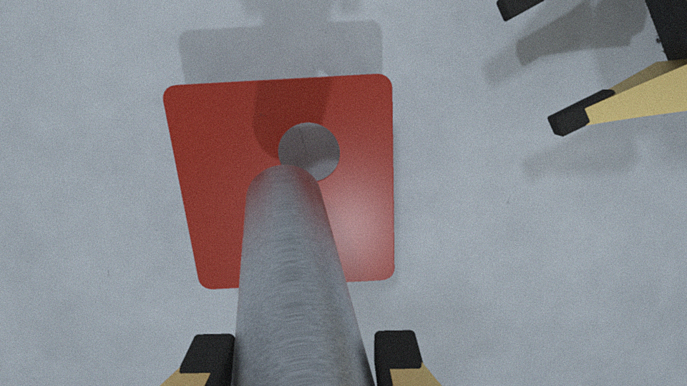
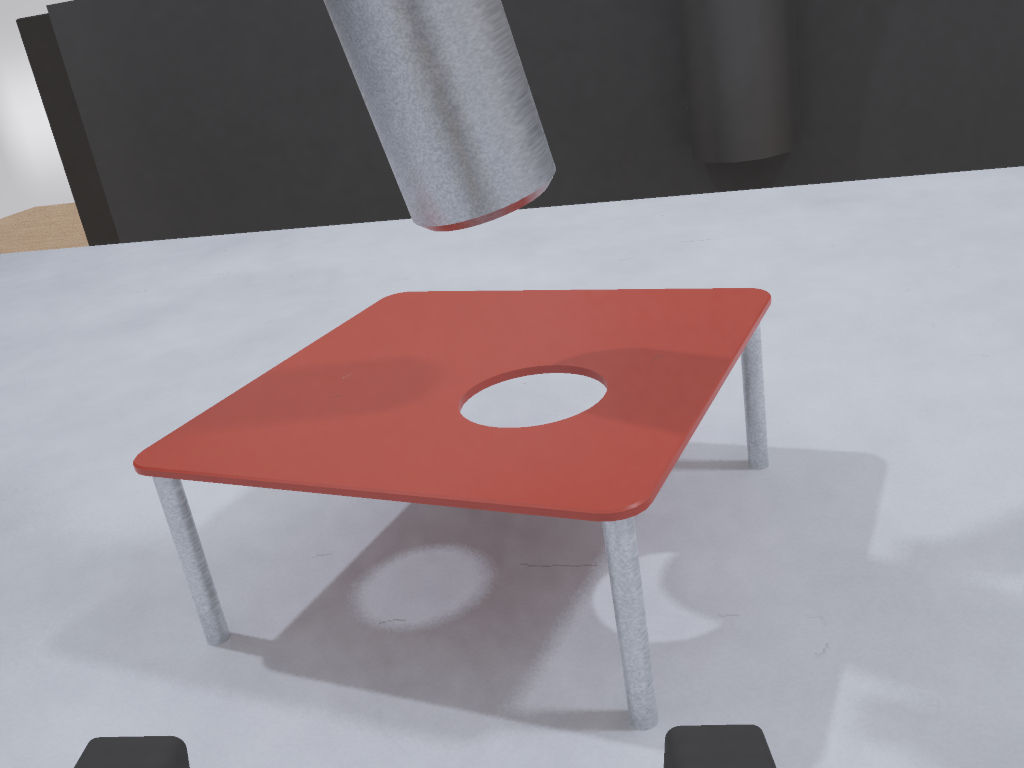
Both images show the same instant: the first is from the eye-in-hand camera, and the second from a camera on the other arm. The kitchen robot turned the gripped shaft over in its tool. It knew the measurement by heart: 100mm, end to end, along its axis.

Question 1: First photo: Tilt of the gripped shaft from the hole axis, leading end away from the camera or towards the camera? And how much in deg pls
Towards, 4°
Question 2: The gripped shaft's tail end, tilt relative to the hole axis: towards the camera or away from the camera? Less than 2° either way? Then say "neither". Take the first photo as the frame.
Away
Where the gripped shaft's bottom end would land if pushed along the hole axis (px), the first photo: [293, 169]
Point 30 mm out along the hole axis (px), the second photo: [508, 245]
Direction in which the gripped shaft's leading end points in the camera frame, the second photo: [0.32, 0.84, 0.43]
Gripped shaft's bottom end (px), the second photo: [486, 202]
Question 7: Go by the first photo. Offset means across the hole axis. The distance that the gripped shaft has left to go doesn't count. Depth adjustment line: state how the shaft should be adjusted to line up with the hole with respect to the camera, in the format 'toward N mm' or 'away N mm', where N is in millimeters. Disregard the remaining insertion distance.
toward 9.8 mm
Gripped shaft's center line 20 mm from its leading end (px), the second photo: [450, 101]
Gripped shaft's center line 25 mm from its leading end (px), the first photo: [287, 230]
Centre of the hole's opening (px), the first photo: [308, 153]
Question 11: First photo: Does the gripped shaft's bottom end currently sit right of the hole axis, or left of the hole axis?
Left
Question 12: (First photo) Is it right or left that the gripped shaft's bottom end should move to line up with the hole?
Right
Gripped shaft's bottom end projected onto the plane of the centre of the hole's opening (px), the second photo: [515, 376]
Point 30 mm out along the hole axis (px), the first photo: [304, 172]
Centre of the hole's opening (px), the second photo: [532, 394]
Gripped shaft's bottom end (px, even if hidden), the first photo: [284, 196]
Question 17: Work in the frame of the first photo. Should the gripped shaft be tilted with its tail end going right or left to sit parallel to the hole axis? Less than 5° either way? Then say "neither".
Left
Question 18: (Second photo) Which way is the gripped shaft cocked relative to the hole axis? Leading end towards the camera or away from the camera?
Away
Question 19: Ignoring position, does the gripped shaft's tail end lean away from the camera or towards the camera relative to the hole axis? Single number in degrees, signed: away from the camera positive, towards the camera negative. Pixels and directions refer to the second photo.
-4
